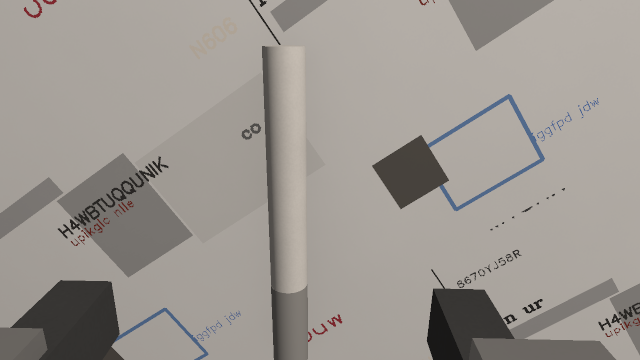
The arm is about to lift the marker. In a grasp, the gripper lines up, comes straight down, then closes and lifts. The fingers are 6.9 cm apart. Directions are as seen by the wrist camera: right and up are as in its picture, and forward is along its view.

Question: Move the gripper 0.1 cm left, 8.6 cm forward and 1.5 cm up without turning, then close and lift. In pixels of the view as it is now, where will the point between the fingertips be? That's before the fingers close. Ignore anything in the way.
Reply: [292, 212]

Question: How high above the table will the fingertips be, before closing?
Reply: 0.6 cm

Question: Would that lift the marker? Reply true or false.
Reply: true

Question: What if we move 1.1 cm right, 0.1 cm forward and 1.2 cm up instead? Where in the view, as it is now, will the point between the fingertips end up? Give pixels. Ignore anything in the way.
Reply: [322, 251]
